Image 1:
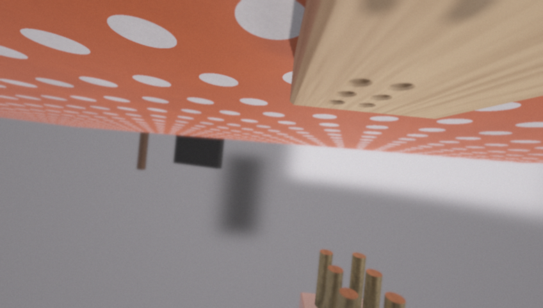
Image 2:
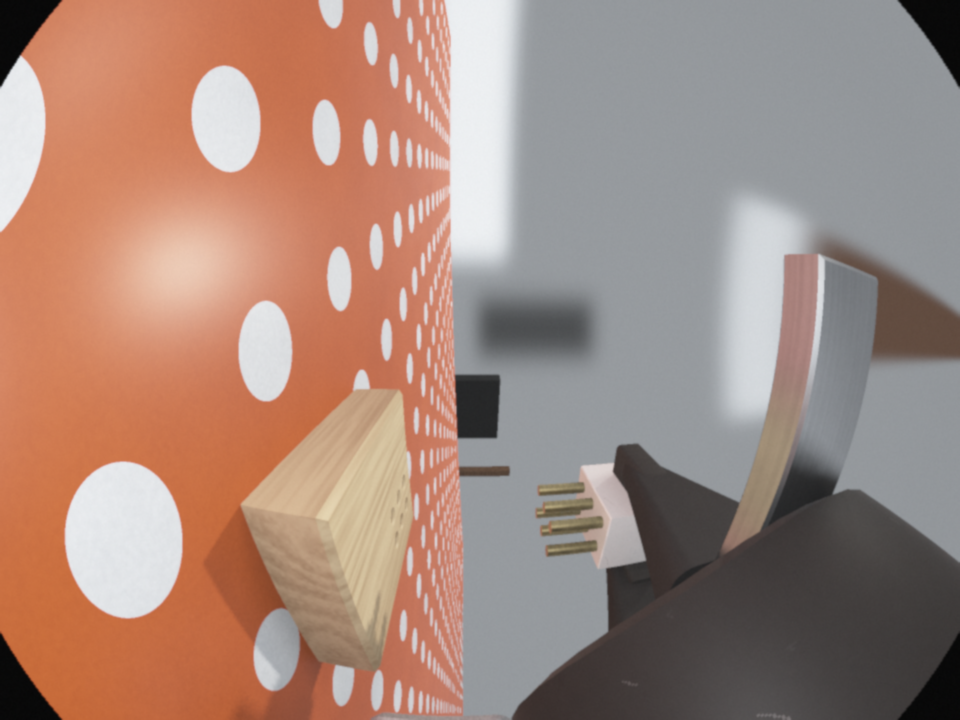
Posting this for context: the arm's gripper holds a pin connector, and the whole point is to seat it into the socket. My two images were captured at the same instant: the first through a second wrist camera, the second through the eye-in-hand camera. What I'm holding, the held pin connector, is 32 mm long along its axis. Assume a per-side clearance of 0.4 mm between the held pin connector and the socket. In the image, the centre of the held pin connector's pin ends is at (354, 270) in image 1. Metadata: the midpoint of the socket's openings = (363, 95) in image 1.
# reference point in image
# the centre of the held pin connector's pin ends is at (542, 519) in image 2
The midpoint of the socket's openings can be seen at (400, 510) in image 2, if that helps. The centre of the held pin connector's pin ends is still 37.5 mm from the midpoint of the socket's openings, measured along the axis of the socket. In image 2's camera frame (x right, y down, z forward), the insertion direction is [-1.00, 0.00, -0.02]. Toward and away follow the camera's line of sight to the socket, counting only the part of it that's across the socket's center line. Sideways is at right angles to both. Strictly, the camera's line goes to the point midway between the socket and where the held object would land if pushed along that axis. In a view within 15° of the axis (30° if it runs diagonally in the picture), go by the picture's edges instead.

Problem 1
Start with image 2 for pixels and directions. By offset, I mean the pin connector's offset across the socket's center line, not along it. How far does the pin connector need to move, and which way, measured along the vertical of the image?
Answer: 2.8 mm toward the top
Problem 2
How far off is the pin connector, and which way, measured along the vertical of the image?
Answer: 2.8 mm toward the bottom
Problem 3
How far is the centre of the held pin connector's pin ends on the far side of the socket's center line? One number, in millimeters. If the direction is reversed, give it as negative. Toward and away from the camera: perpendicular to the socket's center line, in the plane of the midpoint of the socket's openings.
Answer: -3.6
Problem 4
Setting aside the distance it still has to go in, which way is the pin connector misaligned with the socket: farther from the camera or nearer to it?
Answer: Nearer
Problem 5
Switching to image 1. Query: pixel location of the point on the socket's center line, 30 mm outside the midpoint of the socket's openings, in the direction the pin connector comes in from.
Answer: (350, 227)
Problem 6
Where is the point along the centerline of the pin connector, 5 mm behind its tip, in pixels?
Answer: (352, 295)
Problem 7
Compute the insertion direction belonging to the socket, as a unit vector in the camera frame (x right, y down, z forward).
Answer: [0.10, -1.00, 0.00]
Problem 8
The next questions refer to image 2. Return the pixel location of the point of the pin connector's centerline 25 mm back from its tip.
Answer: (630, 510)
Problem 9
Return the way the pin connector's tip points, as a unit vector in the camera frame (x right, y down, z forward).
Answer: [-1.00, 0.00, -0.02]
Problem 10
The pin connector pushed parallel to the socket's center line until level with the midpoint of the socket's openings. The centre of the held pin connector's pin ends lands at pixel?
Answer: (397, 520)
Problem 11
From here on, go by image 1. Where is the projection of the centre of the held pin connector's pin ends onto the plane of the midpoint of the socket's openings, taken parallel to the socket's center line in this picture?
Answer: (372, 90)
